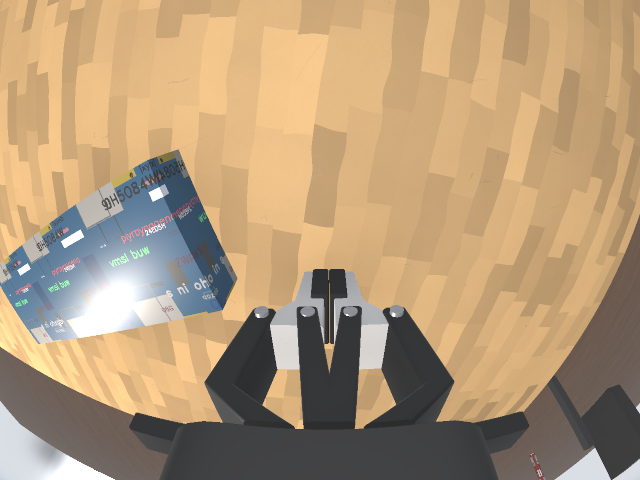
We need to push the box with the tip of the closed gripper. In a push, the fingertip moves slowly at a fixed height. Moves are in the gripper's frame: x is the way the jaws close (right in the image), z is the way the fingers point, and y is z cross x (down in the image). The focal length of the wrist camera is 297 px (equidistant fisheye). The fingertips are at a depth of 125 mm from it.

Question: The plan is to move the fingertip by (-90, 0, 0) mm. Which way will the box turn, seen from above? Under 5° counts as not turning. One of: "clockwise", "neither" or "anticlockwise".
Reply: neither
